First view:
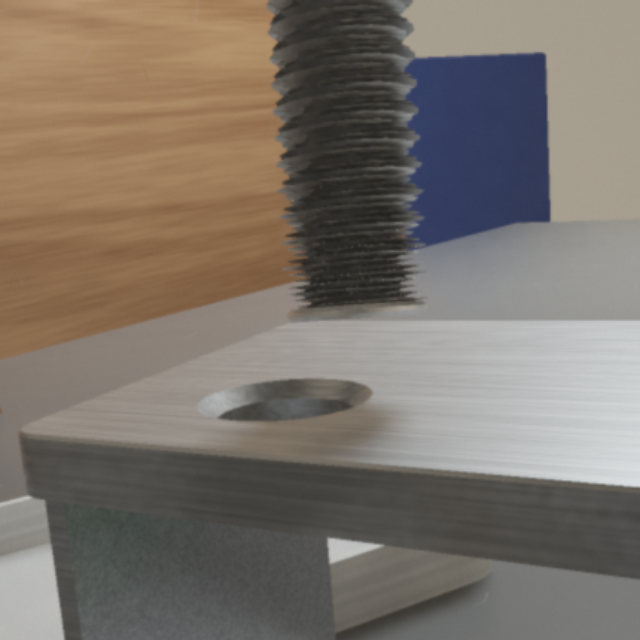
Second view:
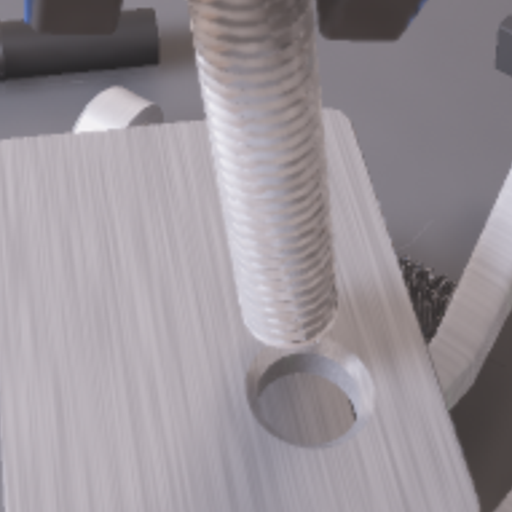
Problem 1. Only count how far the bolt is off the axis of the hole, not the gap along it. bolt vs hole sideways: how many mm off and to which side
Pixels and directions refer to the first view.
9 mm, right
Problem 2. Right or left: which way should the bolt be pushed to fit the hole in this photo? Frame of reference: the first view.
It should be pushed to the left.
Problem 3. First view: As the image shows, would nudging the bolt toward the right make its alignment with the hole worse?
Yes
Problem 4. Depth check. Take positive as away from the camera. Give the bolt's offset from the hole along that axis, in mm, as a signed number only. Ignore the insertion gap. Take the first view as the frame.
-3
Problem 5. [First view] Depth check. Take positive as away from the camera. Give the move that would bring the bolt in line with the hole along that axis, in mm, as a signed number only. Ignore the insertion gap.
+3
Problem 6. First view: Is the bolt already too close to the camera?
Yes
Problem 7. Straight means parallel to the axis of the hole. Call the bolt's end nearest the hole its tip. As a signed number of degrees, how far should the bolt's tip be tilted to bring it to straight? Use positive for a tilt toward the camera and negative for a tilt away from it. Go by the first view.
-9°
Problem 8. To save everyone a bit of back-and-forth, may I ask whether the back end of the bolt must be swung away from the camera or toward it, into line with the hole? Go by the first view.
Toward
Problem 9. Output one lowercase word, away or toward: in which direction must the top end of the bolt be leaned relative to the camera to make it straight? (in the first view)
toward
